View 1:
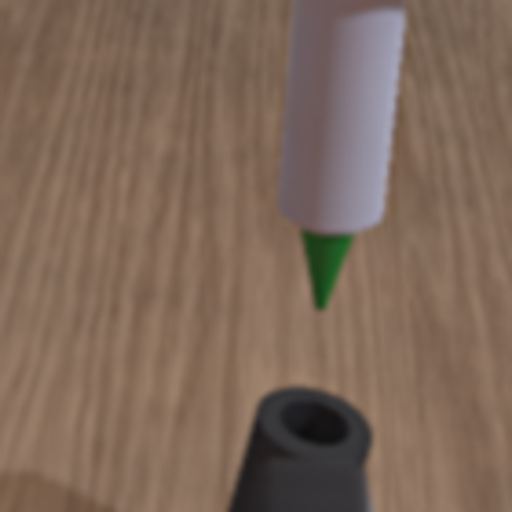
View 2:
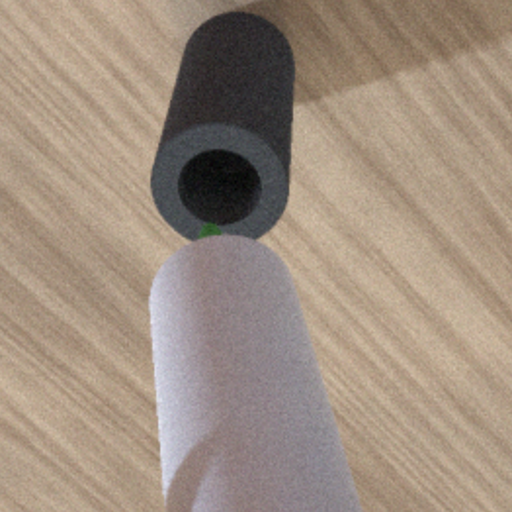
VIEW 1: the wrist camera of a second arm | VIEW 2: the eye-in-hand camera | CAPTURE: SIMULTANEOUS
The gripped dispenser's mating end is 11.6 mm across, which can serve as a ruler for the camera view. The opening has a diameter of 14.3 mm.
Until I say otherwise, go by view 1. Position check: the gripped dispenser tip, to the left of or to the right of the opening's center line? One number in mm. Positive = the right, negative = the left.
-5.3

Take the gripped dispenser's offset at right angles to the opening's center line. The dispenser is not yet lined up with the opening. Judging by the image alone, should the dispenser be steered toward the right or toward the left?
Toward the right

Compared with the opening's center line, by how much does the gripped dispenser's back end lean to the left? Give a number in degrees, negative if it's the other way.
9.5

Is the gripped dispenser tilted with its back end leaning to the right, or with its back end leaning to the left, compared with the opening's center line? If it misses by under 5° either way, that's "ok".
left

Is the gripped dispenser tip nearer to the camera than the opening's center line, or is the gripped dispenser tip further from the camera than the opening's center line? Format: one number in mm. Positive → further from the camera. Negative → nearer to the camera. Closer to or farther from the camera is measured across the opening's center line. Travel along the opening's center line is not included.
-7.0

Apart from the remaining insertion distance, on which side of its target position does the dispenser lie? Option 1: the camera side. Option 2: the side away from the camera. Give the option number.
1

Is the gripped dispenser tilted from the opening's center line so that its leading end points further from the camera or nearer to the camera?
nearer

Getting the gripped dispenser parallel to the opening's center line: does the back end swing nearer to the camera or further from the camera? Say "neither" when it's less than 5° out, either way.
neither
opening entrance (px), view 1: x=315, y=422
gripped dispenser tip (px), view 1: x=320, y=307
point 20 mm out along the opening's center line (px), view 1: x=340, y=341
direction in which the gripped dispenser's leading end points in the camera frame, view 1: [-0.01, 0.89, 0.45]
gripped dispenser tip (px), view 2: x=209, y=230
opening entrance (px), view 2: x=219, y=188
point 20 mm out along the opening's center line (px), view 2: x=210, y=247
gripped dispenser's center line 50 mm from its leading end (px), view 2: x=248, y=438
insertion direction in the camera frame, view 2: [0.04, -0.58, 0.81]
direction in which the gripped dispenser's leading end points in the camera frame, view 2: [-0.12, -0.54, 0.84]
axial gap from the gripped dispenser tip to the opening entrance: 30.3 mm
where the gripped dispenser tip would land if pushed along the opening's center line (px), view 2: x=224, y=140
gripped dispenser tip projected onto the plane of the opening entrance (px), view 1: x=282, y=434
